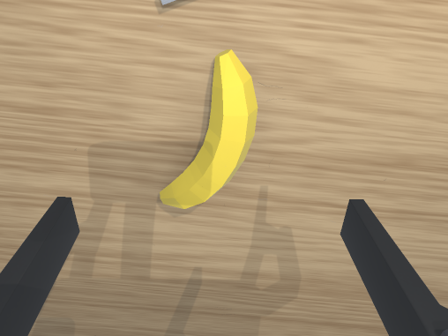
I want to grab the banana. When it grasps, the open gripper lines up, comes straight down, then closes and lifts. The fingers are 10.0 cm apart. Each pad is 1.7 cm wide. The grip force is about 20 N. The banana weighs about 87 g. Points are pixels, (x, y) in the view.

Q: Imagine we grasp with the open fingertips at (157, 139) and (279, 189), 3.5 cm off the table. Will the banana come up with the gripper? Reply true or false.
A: false
